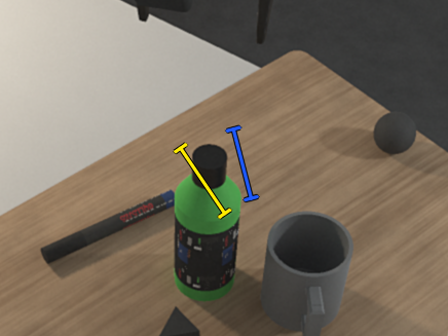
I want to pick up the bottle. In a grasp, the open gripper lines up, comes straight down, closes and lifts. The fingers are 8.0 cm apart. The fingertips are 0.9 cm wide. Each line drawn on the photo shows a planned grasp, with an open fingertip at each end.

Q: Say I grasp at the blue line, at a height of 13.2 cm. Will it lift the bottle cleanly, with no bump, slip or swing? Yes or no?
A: No
